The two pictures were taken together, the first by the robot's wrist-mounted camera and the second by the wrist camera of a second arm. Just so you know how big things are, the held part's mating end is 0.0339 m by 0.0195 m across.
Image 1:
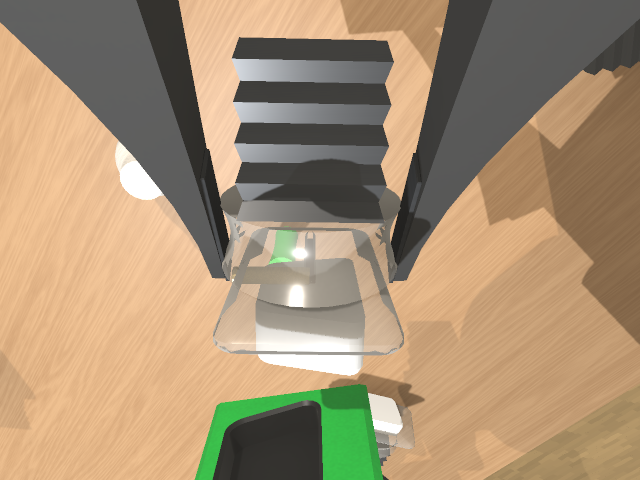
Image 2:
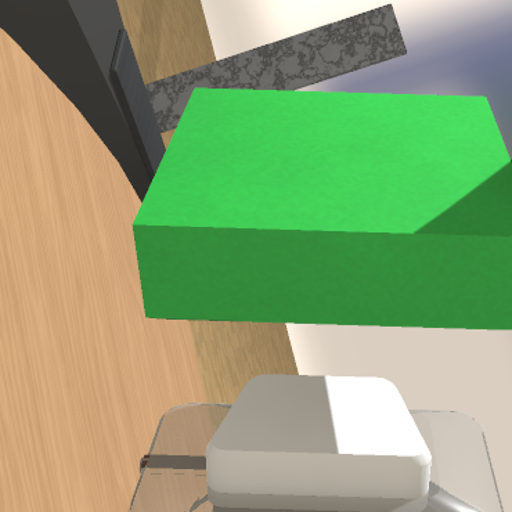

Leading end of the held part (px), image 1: [308, 332]
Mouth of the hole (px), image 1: [269, 455]
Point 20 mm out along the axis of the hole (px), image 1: [252, 374]
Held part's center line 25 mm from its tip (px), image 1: [310, 214]
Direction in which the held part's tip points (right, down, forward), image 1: [-0.02, 0.96, 0.29]
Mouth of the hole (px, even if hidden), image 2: [340, 229]
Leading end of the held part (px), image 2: [320, 411]
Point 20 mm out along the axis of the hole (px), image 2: [336, 327]
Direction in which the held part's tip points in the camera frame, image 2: [0.02, -0.93, -0.37]
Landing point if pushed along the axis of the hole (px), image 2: [322, 280]
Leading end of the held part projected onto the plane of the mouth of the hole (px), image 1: [326, 440]
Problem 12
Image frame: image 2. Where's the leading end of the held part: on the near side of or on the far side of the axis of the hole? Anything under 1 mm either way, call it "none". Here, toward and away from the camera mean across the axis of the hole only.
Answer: Near side
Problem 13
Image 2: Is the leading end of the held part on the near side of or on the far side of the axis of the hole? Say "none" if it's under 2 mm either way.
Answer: Near side
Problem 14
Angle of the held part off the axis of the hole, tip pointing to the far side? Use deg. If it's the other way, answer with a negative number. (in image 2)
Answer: 9
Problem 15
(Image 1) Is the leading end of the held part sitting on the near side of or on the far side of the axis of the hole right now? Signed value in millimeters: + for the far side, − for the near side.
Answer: 0
